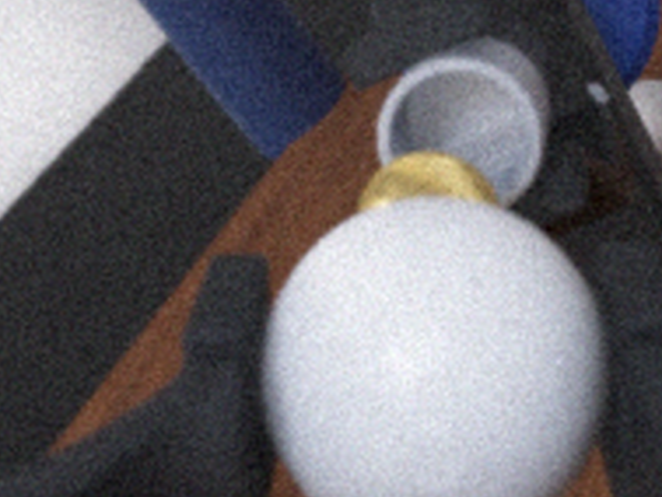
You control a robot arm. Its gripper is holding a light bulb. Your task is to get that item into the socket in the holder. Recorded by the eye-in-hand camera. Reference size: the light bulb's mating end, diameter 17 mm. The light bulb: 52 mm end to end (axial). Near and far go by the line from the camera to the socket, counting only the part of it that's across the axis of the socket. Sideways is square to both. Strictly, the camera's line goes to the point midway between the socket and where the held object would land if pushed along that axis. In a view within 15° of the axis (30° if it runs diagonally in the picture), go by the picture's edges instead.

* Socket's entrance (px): (459, 140)
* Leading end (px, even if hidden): (429, 216)
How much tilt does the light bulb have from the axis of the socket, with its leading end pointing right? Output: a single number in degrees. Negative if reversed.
-9.8
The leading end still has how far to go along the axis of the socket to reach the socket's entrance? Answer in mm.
Hard to tell when looking along the axis: probably 6 to 25 mm. A side view would settle it.
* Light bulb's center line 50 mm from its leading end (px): (439, 455)
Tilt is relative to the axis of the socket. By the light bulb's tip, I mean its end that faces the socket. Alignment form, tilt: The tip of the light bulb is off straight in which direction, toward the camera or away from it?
The tip is off straight by 1.5° toward the camera.
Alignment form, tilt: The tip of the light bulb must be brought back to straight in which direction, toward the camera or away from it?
The tip must be brought back 1.5° away from the camera.
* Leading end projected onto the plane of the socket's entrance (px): (446, 177)
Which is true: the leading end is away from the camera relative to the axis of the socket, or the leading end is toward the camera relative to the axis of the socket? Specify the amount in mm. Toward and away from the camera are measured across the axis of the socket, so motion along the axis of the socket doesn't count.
Away, 5.2 mm
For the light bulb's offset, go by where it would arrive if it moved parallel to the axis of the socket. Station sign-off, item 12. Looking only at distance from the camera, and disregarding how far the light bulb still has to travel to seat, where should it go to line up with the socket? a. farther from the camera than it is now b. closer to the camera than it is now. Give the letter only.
b
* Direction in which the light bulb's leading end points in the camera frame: [-0.03, -0.26, 0.97]
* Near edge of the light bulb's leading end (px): (455, 158)
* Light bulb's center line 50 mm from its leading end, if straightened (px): (346, 399)
